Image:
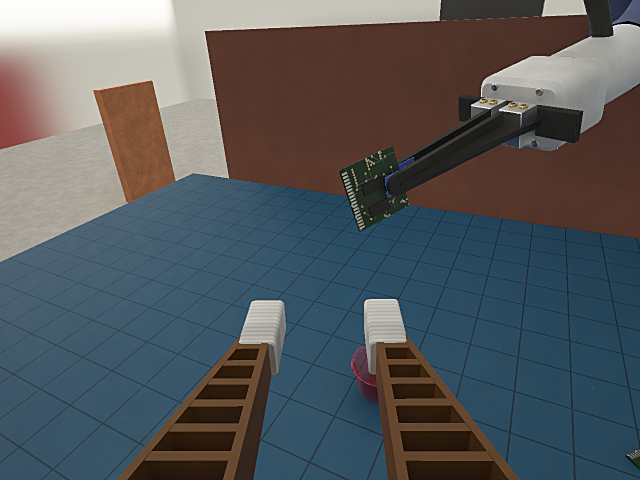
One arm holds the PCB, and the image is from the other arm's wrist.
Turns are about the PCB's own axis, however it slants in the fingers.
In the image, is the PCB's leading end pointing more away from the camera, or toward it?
toward

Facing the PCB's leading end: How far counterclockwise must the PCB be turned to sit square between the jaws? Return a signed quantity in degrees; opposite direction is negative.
-14.7
